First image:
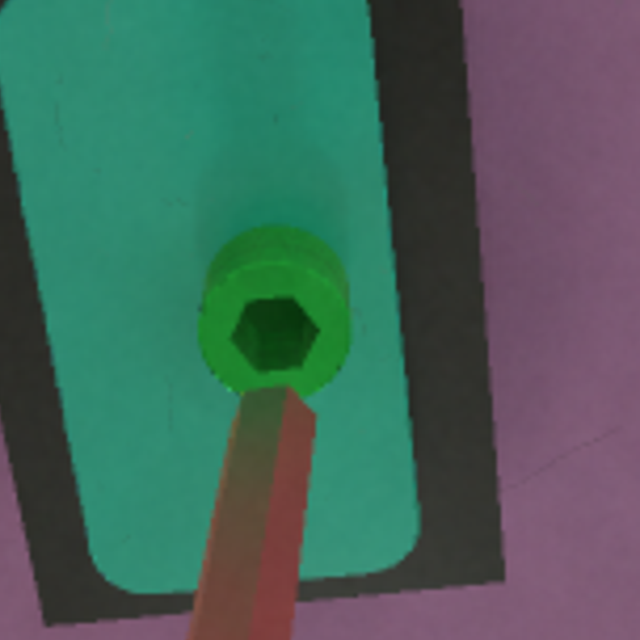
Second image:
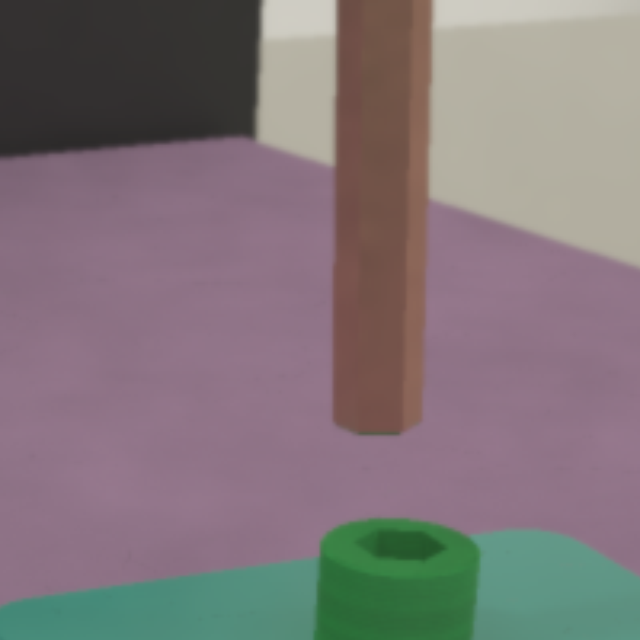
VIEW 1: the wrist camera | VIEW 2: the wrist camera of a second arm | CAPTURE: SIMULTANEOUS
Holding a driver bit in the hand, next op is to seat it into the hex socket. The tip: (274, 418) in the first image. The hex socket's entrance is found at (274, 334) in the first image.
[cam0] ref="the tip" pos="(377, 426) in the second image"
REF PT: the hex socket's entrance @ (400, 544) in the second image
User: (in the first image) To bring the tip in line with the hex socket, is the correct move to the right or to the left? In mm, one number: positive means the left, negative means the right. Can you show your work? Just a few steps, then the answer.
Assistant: Tip at (274, 418), hex socket at (274, 334)
Gap along the axis ≈ 14.0 mm
Pushed straight in, it lands at (276, 366)
Its miss has a component of 3.3 px to the right
Scale that way ≈ 8.69 px/mm
Offset = 3.3 / 8.69 = 0.4 mm
So: +0.4
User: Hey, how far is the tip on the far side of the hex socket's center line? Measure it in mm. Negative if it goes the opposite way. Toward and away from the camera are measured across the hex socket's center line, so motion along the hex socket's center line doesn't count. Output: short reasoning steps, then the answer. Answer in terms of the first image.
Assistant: The first image: tip at (274, 418), hex socket at (274, 334)
The second image: tip at (377, 426), hex socket at (400, 544)
Let g be the gap along the axis, d the offset away from the first image's camera, and s the offset to the right in the first image
s ≈ 0.4 mm
In the first image it looks 9.1 mm out along the axis: 0.39 g + 0.92 d = 9.1
In the second image it looks 12.4 mm out along the axis: 0.94 g - 0.13 d - 0.33 s = 12.4
Solving: g = 13.9 mm, d = 4.0 mm
So: +4.0
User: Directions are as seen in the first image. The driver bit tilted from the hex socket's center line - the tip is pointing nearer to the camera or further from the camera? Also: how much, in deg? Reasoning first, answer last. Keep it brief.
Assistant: If it were straight, the driver bit would be seen about 26° from end-on
It's seen about 28° from end-on
Its tail end leans 28 - 26 = 2° further from the camera, so its tip points nearer to the camera
So: nearer, 2 degrees
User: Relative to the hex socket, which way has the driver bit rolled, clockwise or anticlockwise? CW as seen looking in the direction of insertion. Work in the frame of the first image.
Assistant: anticlockwise
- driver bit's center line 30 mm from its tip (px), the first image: (249, 568)
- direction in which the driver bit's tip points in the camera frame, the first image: [0.06, -0.47, 0.88]
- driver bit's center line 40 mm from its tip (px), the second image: (384, 36)
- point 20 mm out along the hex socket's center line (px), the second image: (415, 368)
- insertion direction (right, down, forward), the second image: [-0.02, 0.90, 0.44]
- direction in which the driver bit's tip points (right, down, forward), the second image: [0.03, 0.92, 0.40]
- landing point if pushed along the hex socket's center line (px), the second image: (367, 548)
